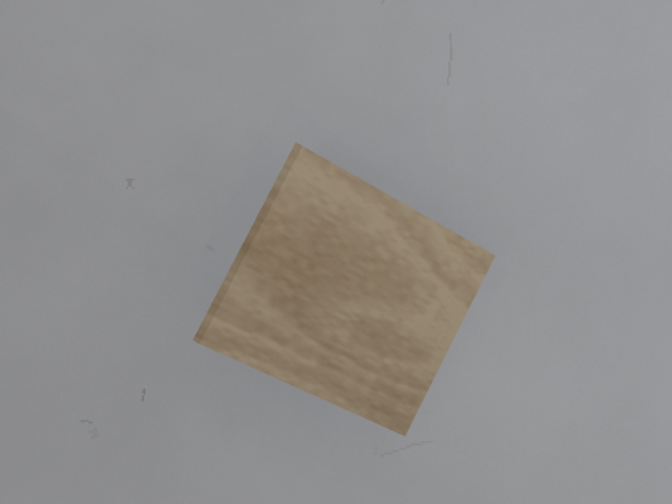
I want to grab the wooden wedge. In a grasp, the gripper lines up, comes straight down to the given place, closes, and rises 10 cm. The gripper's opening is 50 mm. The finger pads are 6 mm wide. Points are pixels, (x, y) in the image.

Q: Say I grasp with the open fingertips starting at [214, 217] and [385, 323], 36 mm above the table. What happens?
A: The fingers miss it, and close on air.
